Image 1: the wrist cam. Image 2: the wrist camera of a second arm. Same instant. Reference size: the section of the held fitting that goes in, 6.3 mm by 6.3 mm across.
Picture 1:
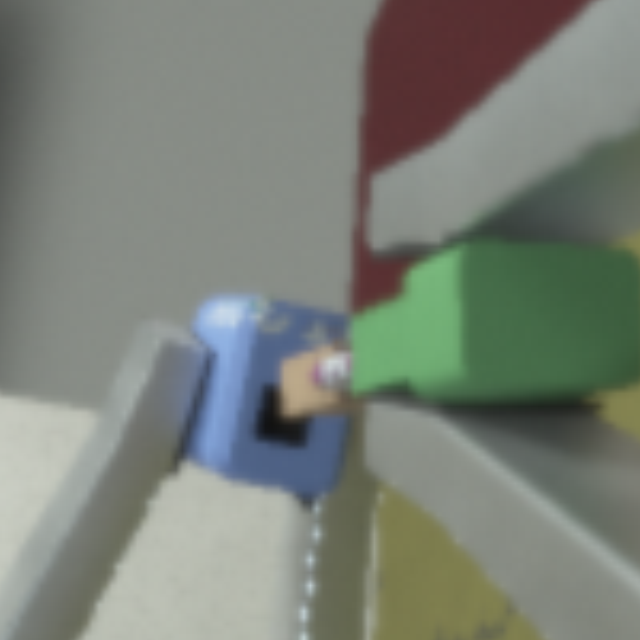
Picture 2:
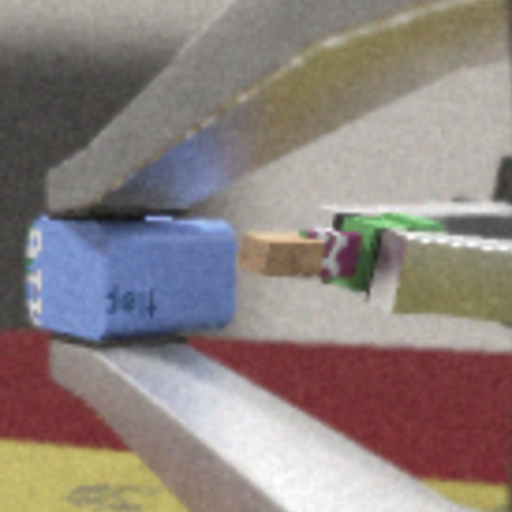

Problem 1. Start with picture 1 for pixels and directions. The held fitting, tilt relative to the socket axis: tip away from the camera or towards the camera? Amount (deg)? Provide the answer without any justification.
1° towards

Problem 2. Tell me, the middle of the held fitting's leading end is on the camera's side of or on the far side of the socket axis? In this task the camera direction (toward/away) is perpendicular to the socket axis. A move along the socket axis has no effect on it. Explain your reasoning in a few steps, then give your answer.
Picture 1: tip at (308,389), socket at (284,416)
Picture 2: tip at (253,254), socket at (206,267)
Let g be the gap along the axis, d the offset away from picture 1's camera, and s the offset downward in picture 1
s ≈ -3.7 mm
In picture 1 it looks 1.8 mm out along the axis: 0.27 g + 0.96 d + 0.03 s = 1.8
In picture 2 it looks 8.2 mm out along the axis: 0.77 g - 0.04 d + 0.63 s = 8.2
Solving: g = 13.6 mm, d = -1.8 mm
Answer: camera's side

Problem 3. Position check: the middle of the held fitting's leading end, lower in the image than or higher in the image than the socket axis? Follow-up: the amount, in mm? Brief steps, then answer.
Tip at (308,389), socket at (284,416)
Gap along the axis ≈ 13.6 mm
Pushed straight in, it lands at (277,383)
Its miss has a component of 31.0 px up in the image
Scale that way ≈ 8.34 px/mm
Offset = 31.0 / 8.34 = 3.7 mm
Answer: 3.7 mm higher

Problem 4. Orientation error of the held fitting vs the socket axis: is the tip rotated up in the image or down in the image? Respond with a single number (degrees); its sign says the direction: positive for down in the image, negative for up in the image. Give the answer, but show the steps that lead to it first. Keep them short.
Tip at (308,389)
50 mm back along its center line: (506,330)
If it were straight, that would be at (478,423)
The difference has a component of 97.6 px up in the image
At about 12.07 px/mm, that's 97.6 / 12.07 = 8.1 mm
Its tail end leans asin(8.1 / 50) = 9° that way, so its tip points down in the image
Answer: 9

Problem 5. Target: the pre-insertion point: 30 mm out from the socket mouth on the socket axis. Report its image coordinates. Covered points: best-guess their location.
(362,437)

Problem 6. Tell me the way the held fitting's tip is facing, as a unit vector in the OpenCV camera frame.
[-0.31, 0.04, 0.95]

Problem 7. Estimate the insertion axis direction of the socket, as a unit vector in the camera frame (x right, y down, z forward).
[-0.26, -0.12, 0.96]

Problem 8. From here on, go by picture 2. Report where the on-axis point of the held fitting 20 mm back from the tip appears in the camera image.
(318,254)

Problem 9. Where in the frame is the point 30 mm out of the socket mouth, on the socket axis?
(333,264)

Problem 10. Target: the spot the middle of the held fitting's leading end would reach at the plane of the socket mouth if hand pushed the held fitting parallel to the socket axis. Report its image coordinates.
(191,255)
